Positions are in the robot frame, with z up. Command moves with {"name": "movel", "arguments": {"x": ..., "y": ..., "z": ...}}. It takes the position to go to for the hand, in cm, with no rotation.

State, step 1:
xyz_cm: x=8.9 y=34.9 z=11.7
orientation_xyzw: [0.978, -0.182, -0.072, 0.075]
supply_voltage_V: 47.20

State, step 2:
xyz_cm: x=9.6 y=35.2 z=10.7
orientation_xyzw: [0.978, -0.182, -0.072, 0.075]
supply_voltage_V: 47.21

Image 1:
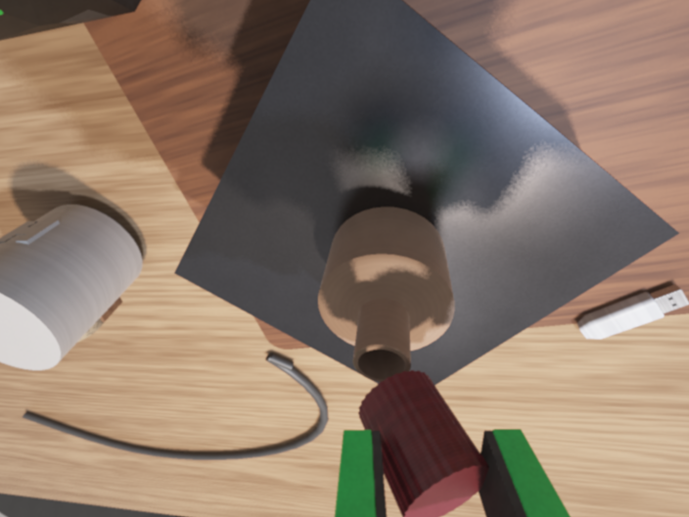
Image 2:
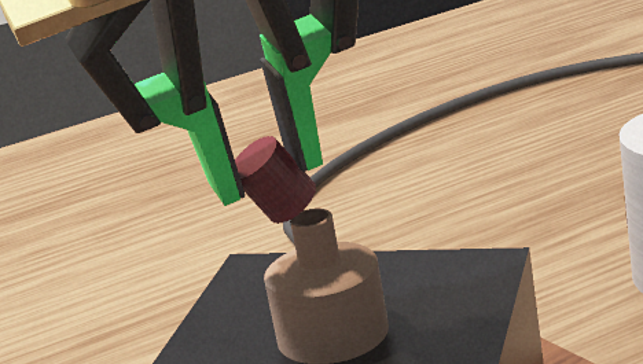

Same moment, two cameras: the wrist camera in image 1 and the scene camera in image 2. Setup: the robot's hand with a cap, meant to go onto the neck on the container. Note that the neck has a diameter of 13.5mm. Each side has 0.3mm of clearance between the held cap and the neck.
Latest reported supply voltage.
47.21 V
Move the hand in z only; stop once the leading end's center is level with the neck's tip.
{"name": "movel", "arguments": {"x": 9.6, "y": 35.2, "z": 10.2}}
